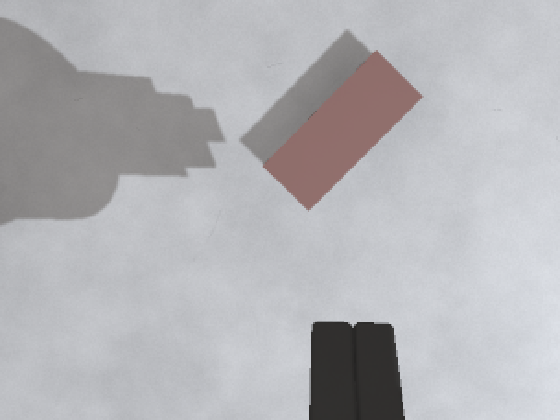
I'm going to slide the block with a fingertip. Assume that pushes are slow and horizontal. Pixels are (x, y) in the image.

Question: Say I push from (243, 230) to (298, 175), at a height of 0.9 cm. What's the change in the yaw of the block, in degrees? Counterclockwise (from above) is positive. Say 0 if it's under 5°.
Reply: 0
